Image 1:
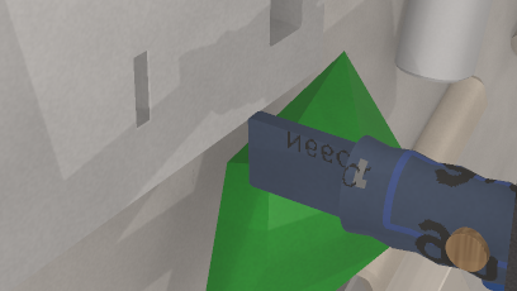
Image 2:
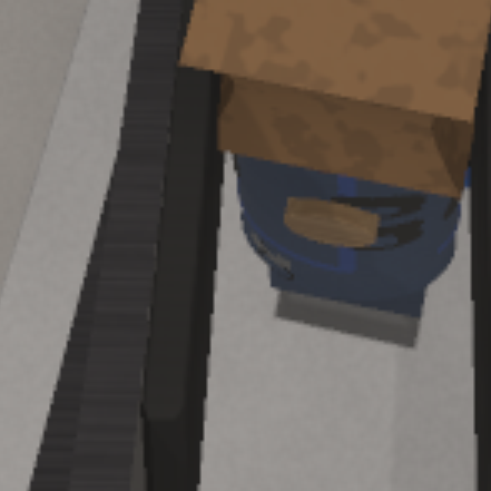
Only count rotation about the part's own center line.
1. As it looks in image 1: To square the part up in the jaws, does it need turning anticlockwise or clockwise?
anticlockwise
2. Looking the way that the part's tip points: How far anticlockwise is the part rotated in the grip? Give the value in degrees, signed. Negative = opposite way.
-10
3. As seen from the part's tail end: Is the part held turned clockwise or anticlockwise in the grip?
clockwise
